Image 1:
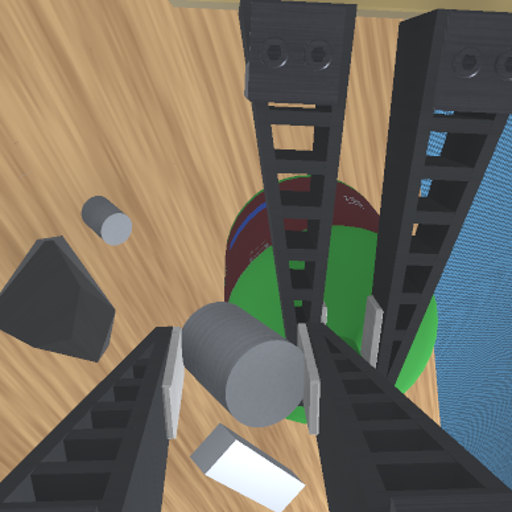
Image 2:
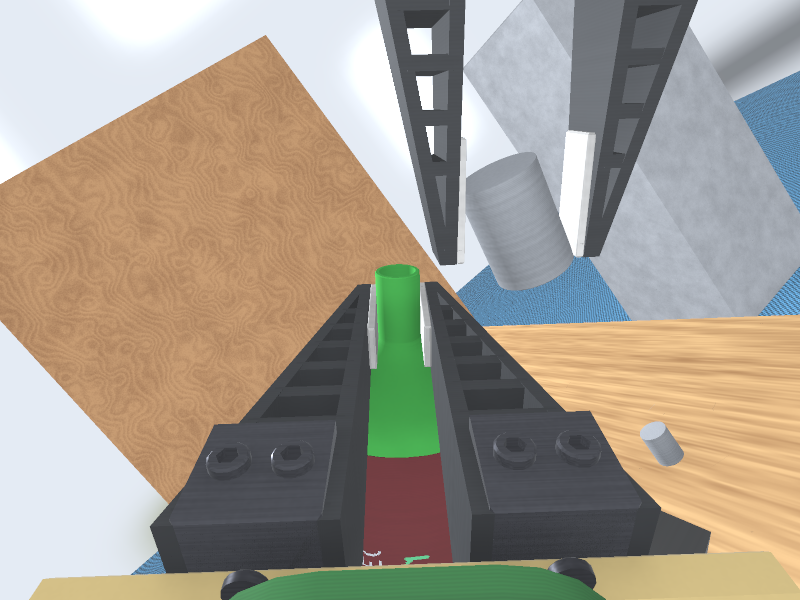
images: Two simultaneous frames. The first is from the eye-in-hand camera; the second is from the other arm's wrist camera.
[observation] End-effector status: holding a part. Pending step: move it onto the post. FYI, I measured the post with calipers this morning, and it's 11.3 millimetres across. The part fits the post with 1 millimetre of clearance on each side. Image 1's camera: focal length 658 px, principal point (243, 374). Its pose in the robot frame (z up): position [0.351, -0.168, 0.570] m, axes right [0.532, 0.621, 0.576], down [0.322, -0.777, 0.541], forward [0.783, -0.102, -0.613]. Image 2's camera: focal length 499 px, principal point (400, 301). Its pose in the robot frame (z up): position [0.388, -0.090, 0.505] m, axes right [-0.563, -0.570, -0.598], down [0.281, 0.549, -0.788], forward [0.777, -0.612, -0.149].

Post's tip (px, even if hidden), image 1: (348, 390)
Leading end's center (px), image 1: (215, 340)
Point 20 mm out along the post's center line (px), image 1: (364, 438)
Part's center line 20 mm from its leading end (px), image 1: (258, 376)
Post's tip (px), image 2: (397, 270)
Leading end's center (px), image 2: (534, 268)
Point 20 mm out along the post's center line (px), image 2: (394, 191)
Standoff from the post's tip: 3.8 mm
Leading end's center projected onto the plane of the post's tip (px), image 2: (533, 284)
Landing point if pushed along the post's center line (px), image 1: (216, 333)
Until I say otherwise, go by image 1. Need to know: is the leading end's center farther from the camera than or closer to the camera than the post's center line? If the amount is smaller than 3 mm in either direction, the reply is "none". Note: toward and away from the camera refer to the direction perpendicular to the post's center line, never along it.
Closer
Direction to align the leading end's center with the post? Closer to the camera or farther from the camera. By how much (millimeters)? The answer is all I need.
Farther, 19.6 mm
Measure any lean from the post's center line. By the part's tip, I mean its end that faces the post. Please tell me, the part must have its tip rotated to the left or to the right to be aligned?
To the right.
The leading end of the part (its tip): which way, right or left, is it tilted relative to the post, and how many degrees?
Left, 25°
